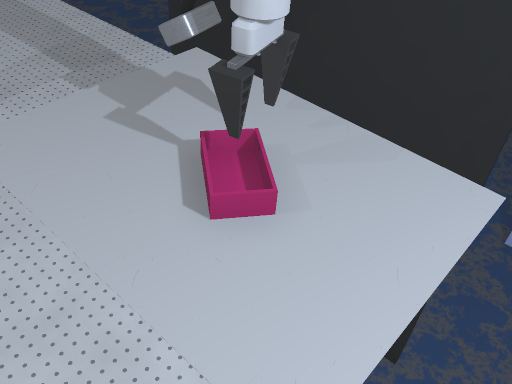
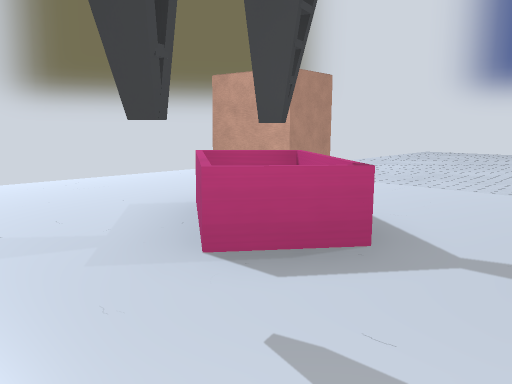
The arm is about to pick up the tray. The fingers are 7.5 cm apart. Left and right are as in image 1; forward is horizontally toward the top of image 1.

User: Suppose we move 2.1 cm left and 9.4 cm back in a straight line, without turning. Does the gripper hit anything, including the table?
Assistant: No.
